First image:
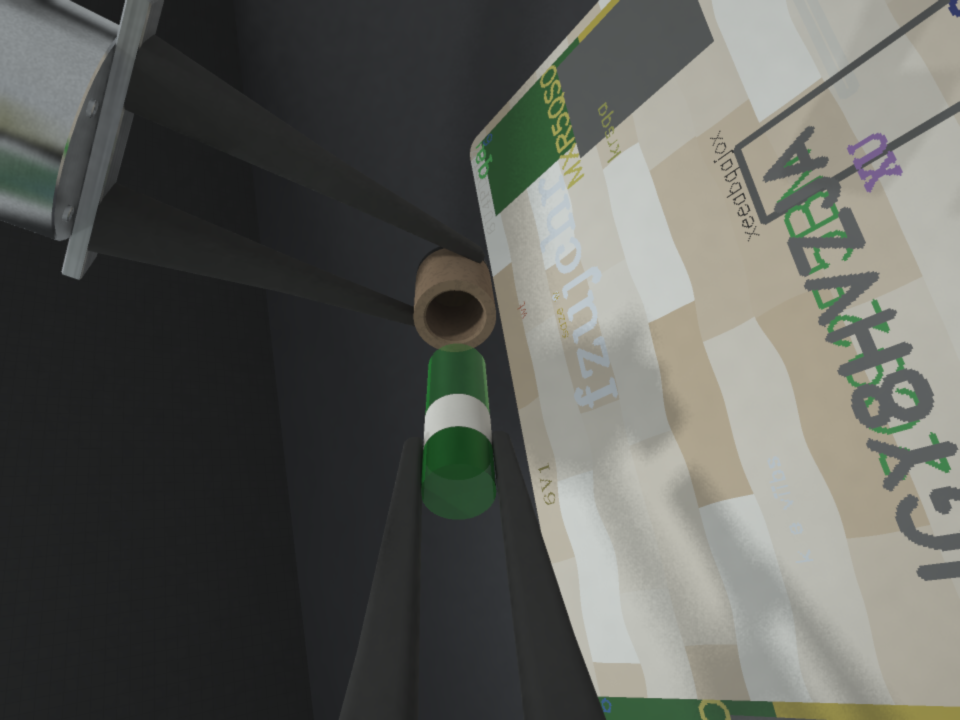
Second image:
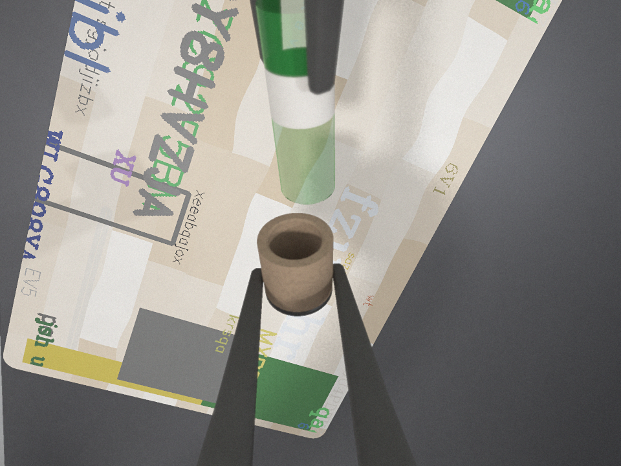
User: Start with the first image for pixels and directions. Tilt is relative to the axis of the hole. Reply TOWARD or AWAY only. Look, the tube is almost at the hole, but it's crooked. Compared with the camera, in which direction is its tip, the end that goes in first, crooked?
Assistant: AWAY
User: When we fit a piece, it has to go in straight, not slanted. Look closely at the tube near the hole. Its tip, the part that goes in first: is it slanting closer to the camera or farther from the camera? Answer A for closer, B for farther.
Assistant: B
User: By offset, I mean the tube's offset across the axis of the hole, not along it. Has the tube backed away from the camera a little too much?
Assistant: Yes
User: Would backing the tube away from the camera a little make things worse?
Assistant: Yes
